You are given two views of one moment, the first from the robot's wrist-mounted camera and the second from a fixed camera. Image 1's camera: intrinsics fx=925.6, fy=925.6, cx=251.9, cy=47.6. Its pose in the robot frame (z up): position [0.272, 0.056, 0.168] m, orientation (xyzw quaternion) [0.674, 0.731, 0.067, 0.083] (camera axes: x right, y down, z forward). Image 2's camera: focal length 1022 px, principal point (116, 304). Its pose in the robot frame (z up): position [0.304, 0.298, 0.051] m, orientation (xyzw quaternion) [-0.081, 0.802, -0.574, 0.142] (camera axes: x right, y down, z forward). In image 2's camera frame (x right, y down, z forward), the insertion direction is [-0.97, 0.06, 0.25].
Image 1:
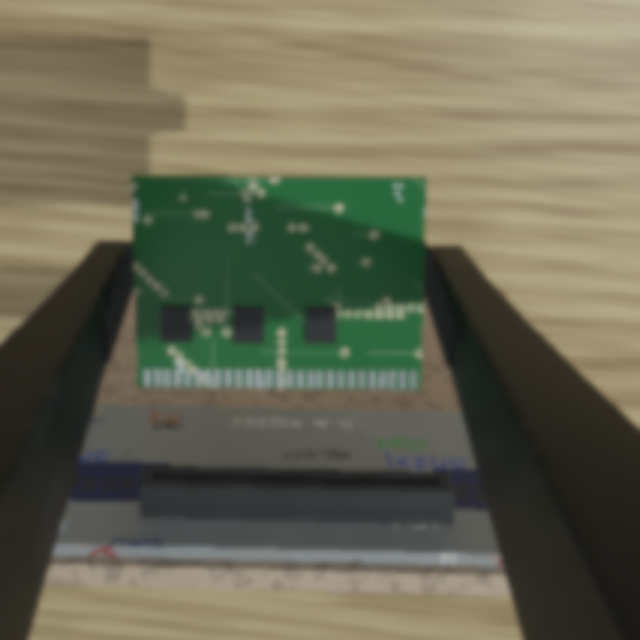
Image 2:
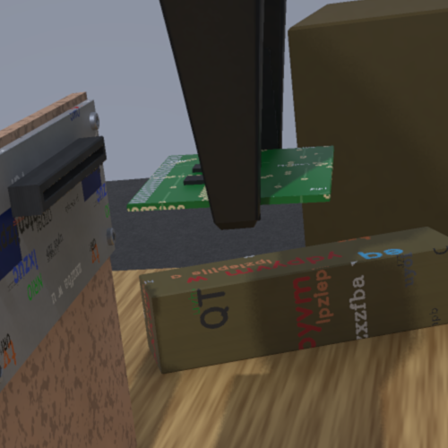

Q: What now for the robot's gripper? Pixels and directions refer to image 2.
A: Tilt the held circuit board's rear end 2.0° toward the top of the picture, pivoting on its leading end. Move the held circuit board 4.0 mm toward the top of the picture and 4.4 mm to the near side. Then guide it straight in.
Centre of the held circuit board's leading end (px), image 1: (278, 386)
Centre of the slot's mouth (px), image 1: (296, 478)
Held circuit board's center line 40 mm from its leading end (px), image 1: (278, 192)
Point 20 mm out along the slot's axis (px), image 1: (297, 386)
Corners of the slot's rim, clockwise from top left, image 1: (156, 471), (437, 477), (438, 484), (154, 478)
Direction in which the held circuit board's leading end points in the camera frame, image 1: [0.01, 0.98, 0.17]
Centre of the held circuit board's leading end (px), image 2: (149, 180)
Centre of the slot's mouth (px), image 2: (76, 170)
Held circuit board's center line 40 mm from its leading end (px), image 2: (318, 171)
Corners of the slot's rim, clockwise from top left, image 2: (43, 192), (102, 146), (103, 153), (45, 201)
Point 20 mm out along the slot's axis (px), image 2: (158, 163)
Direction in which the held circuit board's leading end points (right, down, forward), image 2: [-0.97, 0.03, 0.23]
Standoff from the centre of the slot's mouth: 16.7 mm
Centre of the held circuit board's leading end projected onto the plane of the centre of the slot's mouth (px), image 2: (83, 186)
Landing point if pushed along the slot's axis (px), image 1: (277, 462)
